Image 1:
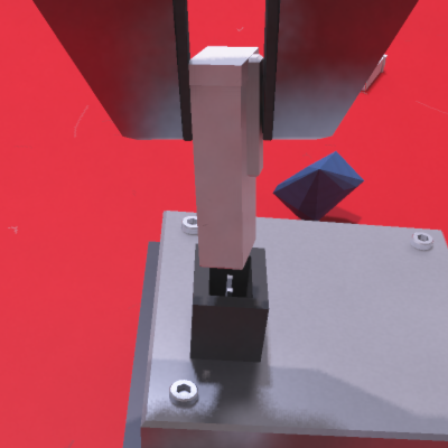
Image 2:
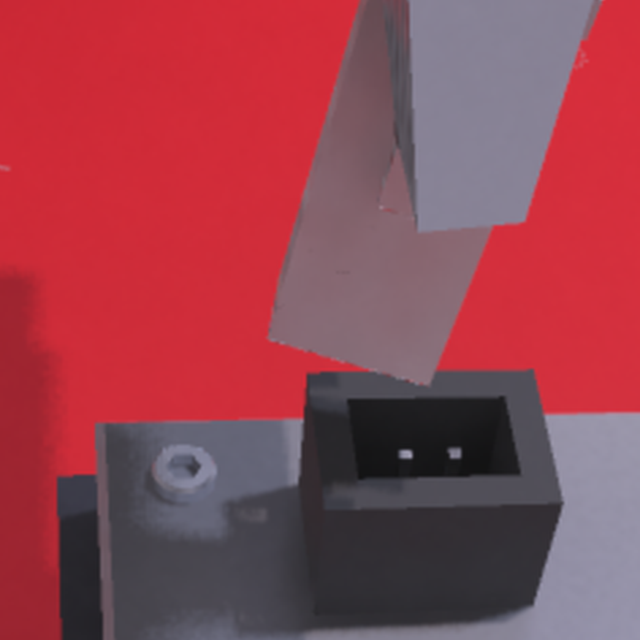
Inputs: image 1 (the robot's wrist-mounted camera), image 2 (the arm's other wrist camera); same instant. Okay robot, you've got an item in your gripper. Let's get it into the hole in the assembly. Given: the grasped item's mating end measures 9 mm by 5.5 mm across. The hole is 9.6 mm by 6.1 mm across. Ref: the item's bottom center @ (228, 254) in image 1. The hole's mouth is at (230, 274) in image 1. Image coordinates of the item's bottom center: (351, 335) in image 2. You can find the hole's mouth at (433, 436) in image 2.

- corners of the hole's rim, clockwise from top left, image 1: (209, 253), (251, 256), (252, 298), (208, 295)
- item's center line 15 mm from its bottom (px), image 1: (225, 133)
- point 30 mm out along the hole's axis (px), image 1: (253, 56)
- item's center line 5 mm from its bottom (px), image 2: (377, 261)
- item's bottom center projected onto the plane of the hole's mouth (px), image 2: (342, 426)
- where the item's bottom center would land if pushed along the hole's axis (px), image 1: (224, 298)

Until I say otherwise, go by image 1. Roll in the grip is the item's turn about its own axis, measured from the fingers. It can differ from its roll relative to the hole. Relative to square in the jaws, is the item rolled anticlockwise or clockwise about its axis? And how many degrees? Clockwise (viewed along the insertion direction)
12° clockwise

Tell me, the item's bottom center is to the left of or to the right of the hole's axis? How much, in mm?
0.6 mm left

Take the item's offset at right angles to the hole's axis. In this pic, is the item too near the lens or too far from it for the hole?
Too near

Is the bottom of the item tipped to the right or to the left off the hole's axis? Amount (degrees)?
7° right

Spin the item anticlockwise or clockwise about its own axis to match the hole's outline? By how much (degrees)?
13° anticlockwise

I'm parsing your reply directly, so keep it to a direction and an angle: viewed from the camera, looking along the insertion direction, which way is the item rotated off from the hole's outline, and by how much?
clockwise 13°

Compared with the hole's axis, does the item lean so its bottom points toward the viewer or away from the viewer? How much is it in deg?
11° toward

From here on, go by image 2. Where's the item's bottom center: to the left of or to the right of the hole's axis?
left

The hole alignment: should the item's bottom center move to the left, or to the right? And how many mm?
5.4 mm right

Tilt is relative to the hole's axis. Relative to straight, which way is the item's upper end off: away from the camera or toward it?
Its upper end is off away from the camera.

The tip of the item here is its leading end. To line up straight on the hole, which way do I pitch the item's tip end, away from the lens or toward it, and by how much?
Away from the lens, 8°
